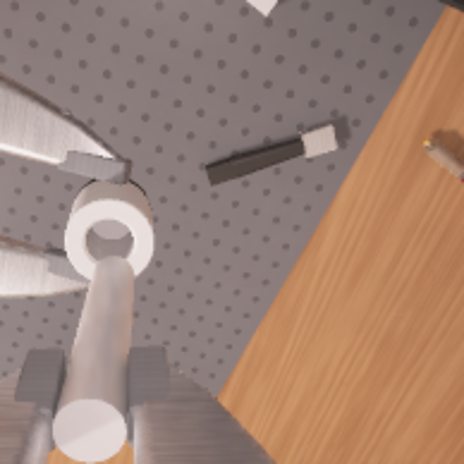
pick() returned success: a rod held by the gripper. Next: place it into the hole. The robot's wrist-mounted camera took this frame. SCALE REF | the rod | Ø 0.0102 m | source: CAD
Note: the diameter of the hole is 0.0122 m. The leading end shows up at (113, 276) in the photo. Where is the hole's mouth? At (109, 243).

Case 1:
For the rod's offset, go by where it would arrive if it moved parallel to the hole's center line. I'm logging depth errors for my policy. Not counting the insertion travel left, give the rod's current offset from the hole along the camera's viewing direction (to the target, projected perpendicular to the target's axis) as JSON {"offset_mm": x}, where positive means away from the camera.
{"offset_mm": 5.3}
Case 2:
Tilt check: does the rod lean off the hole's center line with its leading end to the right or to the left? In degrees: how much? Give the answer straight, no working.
Right, 2°
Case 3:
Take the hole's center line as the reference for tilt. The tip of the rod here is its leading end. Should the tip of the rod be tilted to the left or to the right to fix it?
The tip should be tilted to the left.
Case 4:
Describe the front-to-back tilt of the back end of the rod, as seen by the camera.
Leaning toward the camera
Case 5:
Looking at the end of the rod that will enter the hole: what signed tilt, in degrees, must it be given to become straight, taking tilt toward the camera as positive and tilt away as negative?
5°
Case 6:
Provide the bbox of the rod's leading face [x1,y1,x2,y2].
[92, 256, 134, 295]
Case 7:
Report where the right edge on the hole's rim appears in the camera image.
(134, 245)
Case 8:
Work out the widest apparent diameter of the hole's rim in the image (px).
49 px
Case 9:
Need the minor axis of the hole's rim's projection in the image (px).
46 px
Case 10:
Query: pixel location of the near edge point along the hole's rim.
(111, 220)
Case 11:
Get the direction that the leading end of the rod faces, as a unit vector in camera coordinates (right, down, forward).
[-0.01, -0.36, 0.93]
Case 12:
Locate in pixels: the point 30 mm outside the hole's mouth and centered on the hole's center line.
(105, 292)
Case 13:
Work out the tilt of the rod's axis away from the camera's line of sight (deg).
18°
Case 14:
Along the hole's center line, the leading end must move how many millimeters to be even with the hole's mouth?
8.4 mm
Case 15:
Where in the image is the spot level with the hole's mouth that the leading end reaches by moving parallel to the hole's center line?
(114, 263)
